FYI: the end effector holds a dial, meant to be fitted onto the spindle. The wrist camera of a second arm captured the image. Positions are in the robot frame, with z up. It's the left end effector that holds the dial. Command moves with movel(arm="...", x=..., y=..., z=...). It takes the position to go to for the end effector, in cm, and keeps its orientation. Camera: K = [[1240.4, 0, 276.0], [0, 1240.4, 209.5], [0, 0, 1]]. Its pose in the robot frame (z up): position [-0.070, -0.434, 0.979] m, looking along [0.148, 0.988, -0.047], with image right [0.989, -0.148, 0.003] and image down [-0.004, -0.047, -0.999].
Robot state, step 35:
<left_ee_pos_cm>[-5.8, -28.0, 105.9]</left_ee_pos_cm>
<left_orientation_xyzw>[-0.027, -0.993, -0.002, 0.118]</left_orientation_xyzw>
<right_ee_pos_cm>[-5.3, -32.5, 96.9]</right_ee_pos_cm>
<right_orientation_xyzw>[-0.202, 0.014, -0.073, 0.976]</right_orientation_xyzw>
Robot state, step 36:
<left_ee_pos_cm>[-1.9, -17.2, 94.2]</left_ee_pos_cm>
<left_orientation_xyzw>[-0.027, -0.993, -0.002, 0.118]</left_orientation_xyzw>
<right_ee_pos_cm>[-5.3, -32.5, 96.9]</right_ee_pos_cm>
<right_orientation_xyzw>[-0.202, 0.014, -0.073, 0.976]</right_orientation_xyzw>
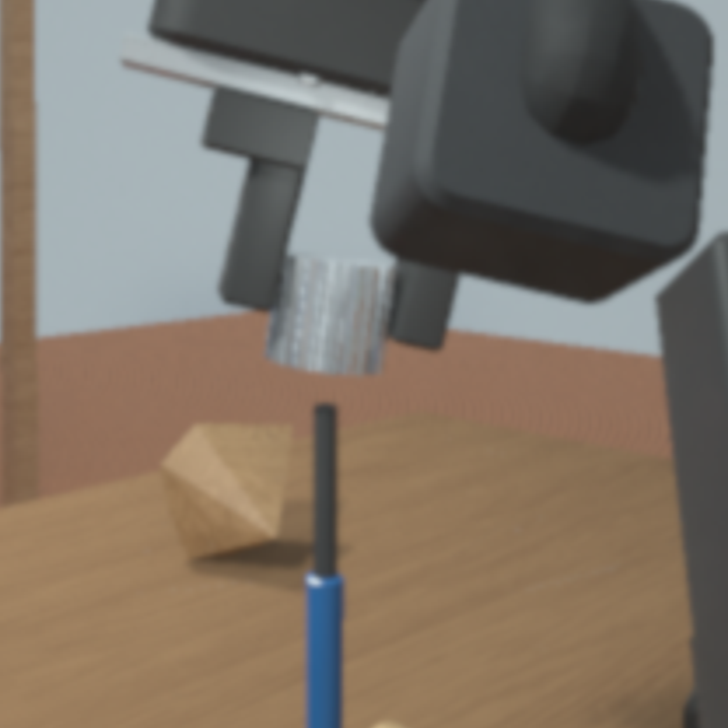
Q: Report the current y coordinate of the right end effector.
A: -32.5 cm
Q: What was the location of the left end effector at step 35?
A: [-5.8, -28.0, 105.9]
